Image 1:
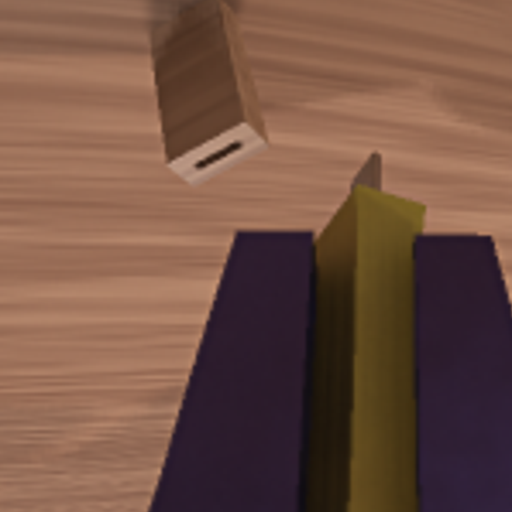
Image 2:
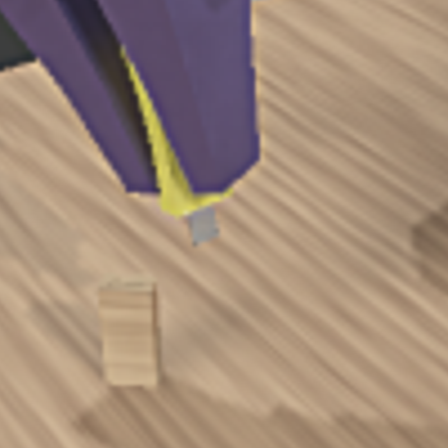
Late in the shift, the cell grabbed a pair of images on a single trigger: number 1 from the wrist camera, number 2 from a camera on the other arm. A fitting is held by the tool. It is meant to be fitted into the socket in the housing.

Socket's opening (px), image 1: (218,155)
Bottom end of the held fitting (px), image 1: (365,168)
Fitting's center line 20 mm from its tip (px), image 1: (362,337)
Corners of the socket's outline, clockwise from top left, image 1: (192,164), (238,139), (245,146), (199,170)
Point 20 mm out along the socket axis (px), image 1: (249,302)
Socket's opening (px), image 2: (127,283)
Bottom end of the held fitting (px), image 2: (206,240)
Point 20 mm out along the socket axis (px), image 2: (119,195)
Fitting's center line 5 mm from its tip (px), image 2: (200,215)
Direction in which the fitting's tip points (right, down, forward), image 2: [0.23, 0.88, 0.42]
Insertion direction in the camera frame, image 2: [0.04, 0.80, 0.60]
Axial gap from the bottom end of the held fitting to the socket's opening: 11.2 mm
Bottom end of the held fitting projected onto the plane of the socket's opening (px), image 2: (208,288)
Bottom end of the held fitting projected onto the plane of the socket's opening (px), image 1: (340,92)
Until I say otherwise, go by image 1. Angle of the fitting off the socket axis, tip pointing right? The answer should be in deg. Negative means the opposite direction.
+15
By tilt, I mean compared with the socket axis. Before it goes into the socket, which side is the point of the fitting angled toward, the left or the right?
It's angled toward the right.
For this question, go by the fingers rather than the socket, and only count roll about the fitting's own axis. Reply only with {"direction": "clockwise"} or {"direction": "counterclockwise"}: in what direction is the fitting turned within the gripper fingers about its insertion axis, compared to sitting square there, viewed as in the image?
{"direction": "clockwise"}
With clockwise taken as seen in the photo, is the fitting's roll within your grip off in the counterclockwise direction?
No
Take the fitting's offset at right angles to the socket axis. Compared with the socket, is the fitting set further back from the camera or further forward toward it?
Further forward
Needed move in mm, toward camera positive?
-5.4 mm
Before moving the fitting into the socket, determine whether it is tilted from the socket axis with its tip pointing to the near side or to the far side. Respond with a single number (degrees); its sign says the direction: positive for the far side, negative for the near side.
+5
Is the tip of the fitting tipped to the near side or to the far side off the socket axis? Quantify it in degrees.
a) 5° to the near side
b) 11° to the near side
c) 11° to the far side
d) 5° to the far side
d
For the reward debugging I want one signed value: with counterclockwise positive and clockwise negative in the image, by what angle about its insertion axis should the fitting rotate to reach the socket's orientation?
-41°
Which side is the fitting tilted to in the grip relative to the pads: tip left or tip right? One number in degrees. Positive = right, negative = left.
0
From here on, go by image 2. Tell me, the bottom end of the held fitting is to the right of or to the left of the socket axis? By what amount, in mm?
15.8 mm right
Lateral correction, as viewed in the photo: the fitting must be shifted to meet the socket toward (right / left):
Left
